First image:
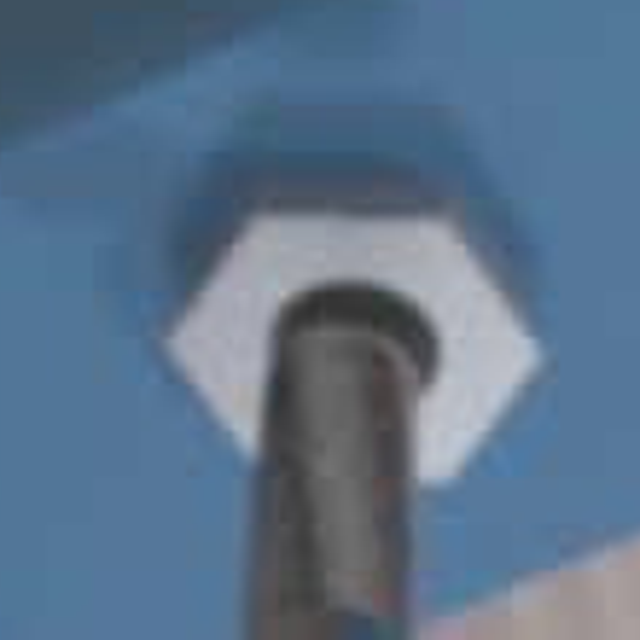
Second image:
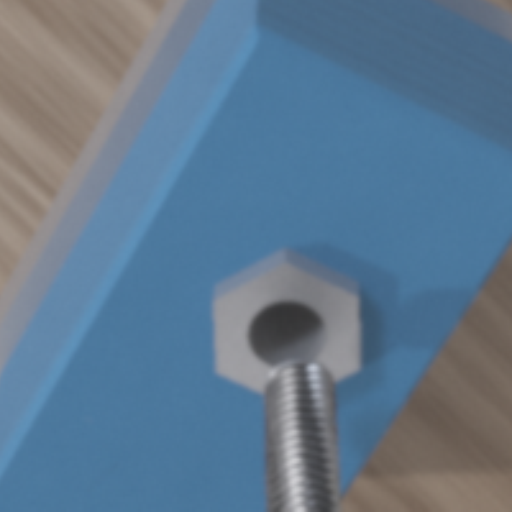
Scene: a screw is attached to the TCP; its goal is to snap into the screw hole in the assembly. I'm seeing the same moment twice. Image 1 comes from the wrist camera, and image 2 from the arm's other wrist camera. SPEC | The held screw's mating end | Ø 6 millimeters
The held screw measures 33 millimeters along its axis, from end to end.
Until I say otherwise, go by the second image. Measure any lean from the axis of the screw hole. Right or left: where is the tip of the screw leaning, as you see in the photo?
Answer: left
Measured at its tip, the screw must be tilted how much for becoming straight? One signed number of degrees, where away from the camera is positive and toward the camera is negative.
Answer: +9°
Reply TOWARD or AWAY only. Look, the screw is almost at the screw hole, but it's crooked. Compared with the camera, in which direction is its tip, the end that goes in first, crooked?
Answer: TOWARD
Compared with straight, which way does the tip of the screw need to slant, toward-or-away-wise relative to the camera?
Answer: Away from the camera
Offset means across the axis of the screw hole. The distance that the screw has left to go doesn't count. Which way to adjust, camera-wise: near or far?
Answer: Near.
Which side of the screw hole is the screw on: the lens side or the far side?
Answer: the far side
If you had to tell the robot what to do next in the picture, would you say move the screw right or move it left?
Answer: I'd say move it left.
